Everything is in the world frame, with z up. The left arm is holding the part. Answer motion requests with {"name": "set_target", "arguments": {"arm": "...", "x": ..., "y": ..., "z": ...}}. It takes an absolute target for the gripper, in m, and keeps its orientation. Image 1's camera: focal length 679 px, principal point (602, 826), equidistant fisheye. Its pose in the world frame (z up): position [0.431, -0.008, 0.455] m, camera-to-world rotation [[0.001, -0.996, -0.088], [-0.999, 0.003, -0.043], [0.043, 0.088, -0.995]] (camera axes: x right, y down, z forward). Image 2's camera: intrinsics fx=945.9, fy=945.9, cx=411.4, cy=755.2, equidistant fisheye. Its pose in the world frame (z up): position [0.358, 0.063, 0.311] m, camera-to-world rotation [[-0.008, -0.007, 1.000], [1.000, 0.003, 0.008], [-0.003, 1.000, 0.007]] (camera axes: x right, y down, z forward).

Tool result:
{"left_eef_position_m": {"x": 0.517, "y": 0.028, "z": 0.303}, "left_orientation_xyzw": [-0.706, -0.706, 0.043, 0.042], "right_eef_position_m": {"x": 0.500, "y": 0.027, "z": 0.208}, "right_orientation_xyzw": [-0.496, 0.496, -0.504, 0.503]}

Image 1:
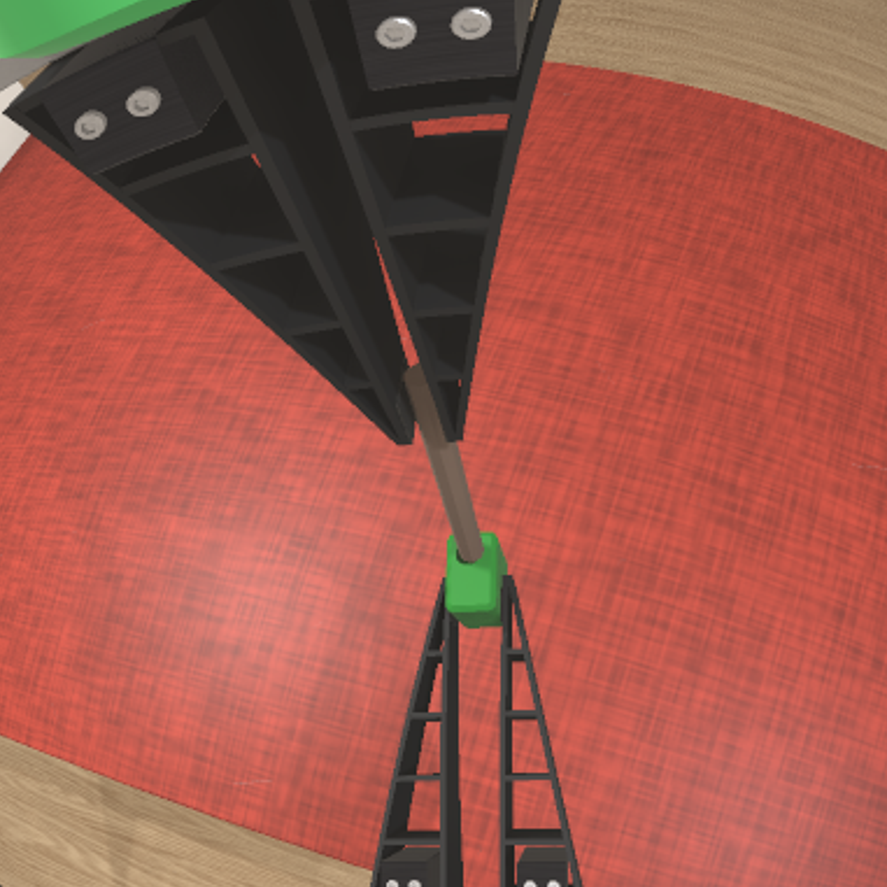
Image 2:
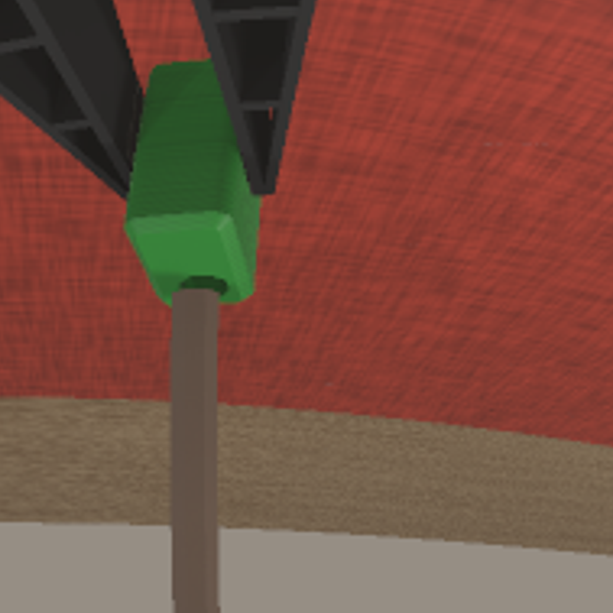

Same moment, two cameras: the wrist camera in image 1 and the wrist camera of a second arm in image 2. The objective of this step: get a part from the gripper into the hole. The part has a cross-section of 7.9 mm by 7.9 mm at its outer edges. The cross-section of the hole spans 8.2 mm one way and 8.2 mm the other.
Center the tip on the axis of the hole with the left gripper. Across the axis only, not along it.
{"name": "set_target", "arguments": {"arm": "left", "x": 0.517, "y": 0.030, "z": 0.303}}
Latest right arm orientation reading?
[-0.496, 0.496, -0.504, 0.503]
